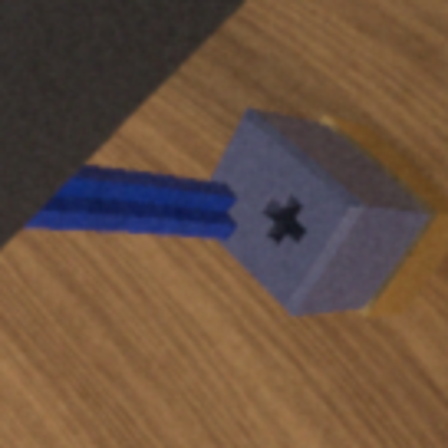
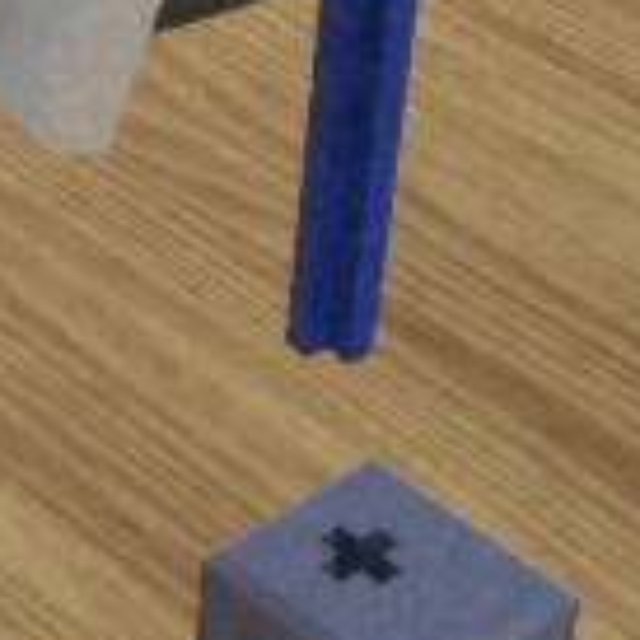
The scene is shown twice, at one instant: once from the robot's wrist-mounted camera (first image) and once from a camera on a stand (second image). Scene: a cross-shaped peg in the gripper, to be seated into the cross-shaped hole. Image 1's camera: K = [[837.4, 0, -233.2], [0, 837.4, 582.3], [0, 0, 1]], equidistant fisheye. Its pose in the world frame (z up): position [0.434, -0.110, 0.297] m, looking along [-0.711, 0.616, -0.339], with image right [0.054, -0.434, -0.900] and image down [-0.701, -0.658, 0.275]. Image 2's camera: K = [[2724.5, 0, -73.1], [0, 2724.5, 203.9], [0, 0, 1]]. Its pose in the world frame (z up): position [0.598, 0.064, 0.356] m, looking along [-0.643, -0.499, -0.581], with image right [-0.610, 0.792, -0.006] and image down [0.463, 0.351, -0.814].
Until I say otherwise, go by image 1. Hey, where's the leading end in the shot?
(218, 211)
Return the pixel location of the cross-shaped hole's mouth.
(283, 220)
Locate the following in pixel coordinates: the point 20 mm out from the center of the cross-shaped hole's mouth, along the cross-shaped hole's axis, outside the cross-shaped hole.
(224, 218)
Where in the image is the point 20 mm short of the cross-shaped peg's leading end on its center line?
(134, 202)
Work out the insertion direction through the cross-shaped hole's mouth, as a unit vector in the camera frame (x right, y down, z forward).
[0.90, -0.28, 0.34]
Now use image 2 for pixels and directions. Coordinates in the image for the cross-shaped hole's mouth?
(359, 553)
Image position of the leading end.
(330, 338)
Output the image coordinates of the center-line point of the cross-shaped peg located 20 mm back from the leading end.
(348, 184)
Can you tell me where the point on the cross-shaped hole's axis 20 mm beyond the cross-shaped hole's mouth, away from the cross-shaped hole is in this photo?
(376, 409)
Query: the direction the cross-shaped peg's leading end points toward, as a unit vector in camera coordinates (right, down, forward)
[0.01, 0.78, 0.63]
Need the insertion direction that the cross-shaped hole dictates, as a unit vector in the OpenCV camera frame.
[0.01, 0.81, 0.58]
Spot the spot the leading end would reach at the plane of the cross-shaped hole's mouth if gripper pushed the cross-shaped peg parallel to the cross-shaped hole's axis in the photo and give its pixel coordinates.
(308, 552)
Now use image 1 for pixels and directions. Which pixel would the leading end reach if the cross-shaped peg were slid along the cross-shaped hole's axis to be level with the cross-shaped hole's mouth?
(308, 215)
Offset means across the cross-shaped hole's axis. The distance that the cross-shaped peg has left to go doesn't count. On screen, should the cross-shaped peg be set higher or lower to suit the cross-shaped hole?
lower
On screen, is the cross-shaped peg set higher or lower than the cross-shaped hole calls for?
higher
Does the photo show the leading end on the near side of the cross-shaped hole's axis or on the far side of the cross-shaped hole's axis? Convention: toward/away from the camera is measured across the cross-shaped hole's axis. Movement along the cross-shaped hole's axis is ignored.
Near side
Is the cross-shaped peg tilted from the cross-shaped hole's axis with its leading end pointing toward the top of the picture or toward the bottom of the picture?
Down
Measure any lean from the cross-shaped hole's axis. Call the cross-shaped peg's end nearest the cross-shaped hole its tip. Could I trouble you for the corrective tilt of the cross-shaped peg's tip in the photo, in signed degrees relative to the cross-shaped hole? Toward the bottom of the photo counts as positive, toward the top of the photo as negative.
-3°
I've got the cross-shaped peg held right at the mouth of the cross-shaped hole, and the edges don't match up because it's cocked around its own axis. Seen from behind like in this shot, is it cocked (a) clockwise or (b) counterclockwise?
a
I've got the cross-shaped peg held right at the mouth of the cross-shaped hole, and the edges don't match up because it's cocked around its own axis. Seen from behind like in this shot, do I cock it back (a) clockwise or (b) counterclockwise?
b
